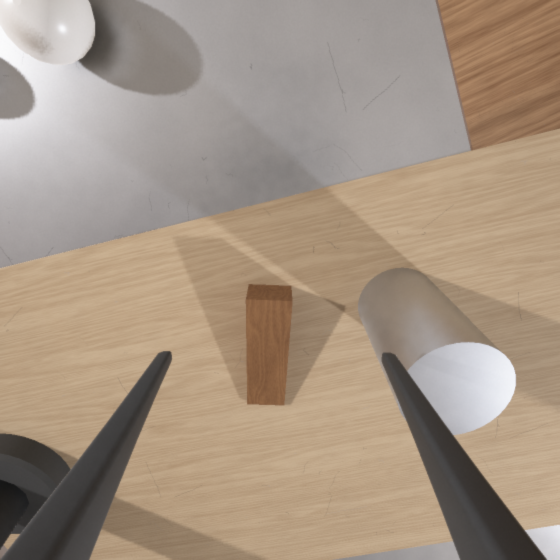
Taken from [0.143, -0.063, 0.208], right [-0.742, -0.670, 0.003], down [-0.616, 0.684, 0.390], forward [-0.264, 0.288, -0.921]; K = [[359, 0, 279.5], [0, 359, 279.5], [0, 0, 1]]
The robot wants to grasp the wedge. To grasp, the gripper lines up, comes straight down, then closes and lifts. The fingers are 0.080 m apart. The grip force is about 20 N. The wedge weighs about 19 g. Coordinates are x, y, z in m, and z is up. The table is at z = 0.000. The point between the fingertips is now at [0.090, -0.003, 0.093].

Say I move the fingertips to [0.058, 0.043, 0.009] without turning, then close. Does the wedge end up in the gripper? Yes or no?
Yes

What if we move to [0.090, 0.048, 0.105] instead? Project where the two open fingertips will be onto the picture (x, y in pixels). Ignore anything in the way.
[86, 455] and [290, 456]

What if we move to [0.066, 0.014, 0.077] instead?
[201, 388] and [377, 389]
